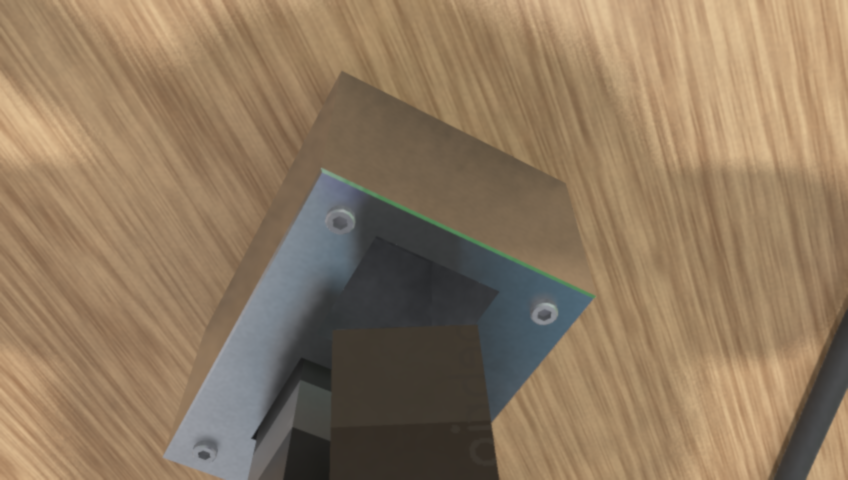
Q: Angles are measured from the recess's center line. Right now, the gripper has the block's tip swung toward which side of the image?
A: Left
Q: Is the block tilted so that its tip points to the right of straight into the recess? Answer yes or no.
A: no
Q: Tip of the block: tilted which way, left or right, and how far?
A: 4° to the left
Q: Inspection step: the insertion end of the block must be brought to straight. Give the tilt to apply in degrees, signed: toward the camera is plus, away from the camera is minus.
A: -10°
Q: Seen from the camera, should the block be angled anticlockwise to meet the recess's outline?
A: No
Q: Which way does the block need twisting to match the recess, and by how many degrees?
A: Clockwise, 28°
